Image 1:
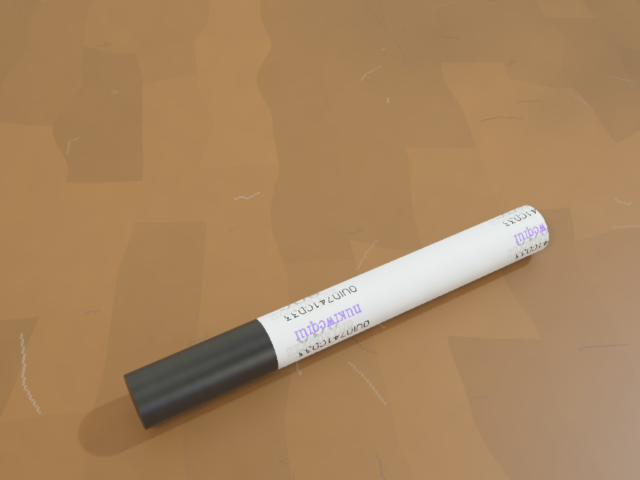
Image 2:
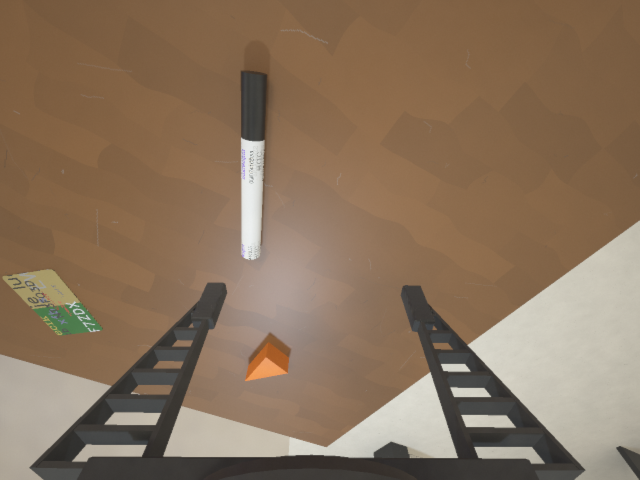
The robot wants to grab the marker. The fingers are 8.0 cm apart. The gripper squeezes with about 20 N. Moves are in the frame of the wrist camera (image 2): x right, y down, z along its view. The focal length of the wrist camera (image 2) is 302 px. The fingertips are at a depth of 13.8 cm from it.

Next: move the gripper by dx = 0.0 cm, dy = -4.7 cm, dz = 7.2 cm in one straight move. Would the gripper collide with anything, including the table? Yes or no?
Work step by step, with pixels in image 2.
Path of the gripper's tip: [314, 289] to [315, 204]
Height above the table: 11.8 cm to 3.3 cm
Nothing is in the way.
Answer: No
